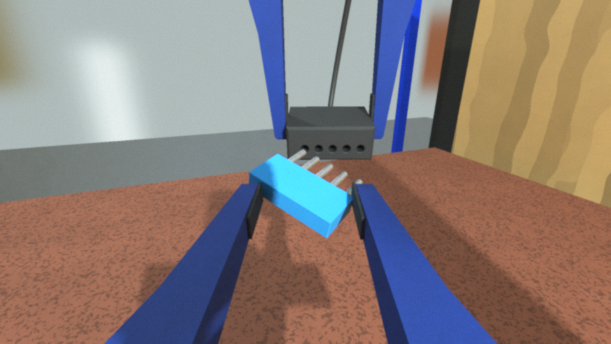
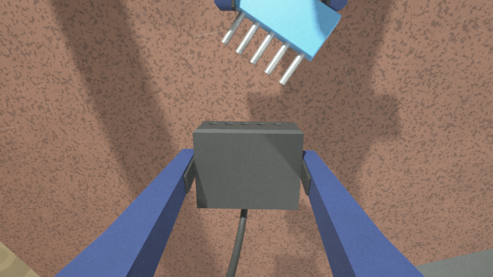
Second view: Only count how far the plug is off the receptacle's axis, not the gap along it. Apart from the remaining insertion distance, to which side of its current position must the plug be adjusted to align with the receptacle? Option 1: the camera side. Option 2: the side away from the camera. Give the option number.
2
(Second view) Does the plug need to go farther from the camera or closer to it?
Farther from the camera, by 4.0 mm.
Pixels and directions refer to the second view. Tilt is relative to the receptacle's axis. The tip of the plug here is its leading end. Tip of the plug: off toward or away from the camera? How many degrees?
Toward, 3°
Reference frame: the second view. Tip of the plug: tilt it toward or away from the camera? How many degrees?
Away, 3°
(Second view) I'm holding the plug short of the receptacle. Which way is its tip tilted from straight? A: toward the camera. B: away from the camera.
A
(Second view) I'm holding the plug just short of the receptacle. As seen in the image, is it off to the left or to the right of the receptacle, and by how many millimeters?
To the right, 2.9 mm
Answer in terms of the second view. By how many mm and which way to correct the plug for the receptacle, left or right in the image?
2.9 mm left
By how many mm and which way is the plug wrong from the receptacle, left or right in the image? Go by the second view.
2.9 mm right
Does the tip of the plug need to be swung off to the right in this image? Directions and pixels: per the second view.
Yes.
